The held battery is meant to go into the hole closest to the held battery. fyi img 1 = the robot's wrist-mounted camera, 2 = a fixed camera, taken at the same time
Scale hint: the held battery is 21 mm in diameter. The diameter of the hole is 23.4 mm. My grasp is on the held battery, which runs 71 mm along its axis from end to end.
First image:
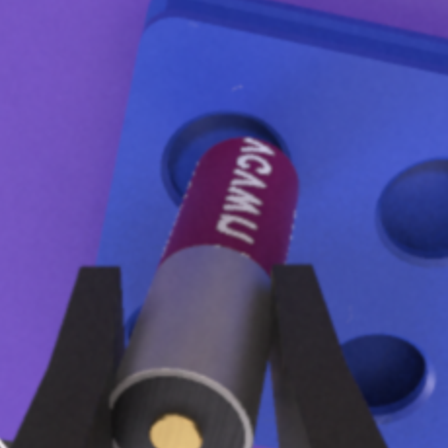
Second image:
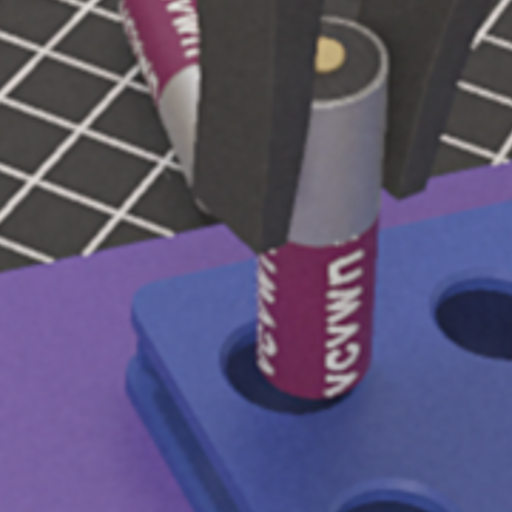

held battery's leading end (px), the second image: (314, 355)
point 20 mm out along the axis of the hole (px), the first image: (225, 222)
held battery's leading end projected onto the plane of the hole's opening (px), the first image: (246, 179)
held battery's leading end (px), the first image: (246, 184)
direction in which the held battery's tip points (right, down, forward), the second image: [0.03, 0.61, 0.79]
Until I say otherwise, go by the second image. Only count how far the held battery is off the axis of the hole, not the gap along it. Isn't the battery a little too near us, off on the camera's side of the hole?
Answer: No
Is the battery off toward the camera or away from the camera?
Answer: away from the camera
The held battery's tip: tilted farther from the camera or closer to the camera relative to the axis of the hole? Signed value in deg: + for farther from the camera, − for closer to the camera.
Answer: 6
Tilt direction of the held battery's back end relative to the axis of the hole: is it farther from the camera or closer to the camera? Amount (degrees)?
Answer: closer, 6°
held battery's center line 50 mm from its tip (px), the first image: (202, 340)
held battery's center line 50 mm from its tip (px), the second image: (319, 153)
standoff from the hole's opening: 0.20 cm
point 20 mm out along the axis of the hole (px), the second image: (302, 282)
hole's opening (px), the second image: (289, 364)
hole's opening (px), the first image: (226, 170)
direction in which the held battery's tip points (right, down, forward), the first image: [0.18, -0.47, 0.87]
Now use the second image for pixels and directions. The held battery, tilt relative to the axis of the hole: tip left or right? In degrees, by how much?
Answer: right, 6°
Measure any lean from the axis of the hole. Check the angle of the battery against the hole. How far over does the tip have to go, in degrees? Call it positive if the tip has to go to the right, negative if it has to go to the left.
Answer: -6°
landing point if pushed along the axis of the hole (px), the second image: (313, 363)
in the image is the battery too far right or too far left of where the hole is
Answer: too far right
